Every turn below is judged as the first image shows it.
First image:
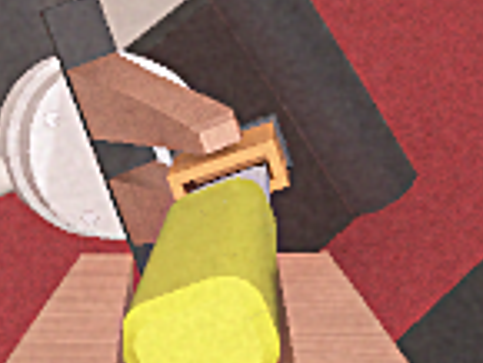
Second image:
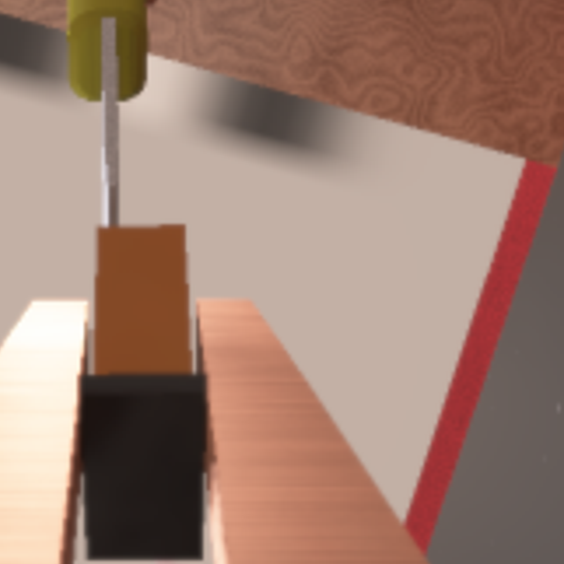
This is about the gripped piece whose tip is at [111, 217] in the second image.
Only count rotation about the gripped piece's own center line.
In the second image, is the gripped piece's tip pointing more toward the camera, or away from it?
toward

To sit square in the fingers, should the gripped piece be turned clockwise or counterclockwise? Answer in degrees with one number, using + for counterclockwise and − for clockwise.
-21

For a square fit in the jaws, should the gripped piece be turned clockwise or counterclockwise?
clockwise
